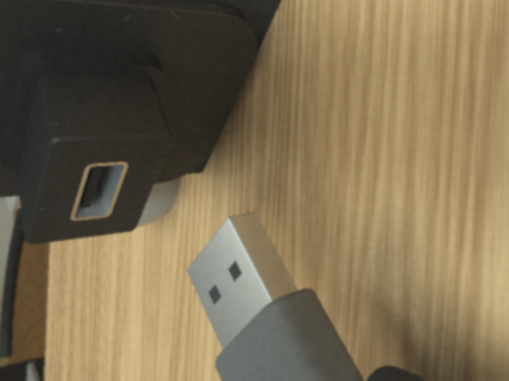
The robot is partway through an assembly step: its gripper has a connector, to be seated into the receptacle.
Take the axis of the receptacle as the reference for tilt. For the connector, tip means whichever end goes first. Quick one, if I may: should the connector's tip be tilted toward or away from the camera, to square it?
Away
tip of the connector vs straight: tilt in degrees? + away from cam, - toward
-7°
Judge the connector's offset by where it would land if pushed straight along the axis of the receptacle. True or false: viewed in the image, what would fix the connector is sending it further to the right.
False
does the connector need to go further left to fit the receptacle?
yes
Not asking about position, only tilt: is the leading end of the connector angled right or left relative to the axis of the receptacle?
Left
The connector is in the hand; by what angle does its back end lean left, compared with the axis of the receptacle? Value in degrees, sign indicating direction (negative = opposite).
-7
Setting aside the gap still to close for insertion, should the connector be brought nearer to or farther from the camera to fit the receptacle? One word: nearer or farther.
farther
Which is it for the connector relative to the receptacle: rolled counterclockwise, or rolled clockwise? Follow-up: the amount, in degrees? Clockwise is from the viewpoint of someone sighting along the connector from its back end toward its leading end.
Clockwise, 9°
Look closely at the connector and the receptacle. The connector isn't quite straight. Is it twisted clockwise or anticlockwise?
clockwise
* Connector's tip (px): (220, 240)
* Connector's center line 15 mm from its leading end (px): (273, 347)
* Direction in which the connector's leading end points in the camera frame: [-0.52, -0.71, 0.47]
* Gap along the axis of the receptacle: 2.04 cm
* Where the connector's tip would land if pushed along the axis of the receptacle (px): (178, 126)
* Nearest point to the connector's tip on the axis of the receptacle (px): (127, 312)
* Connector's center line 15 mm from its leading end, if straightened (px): (259, 349)
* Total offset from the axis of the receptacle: 1.67 cm
